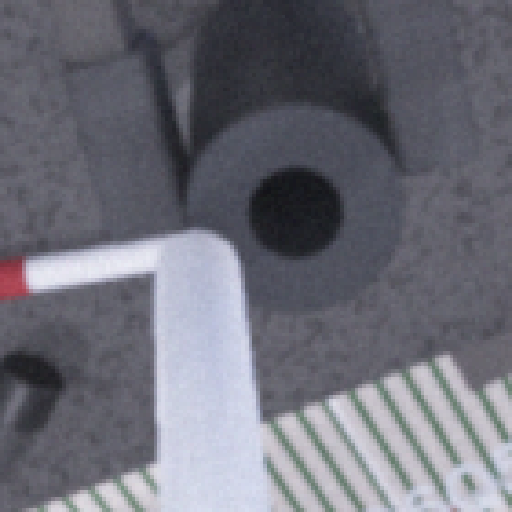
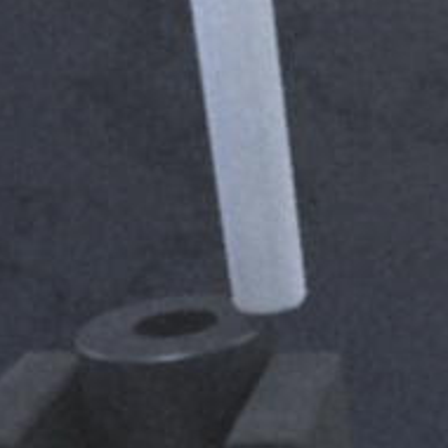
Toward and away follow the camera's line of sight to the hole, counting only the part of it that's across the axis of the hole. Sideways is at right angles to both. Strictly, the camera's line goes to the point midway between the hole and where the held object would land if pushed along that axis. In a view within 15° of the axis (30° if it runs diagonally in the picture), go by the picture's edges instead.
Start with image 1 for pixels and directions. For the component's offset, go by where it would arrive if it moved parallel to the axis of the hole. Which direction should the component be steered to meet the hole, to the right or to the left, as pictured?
It should be steered to the right.
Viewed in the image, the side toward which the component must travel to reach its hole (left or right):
Right
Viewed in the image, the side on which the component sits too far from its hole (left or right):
Left
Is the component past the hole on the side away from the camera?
Yes
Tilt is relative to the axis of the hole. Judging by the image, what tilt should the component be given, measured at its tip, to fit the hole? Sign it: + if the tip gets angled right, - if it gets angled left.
2.1°
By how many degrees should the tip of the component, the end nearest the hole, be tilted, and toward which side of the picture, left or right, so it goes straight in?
2.1° to the right
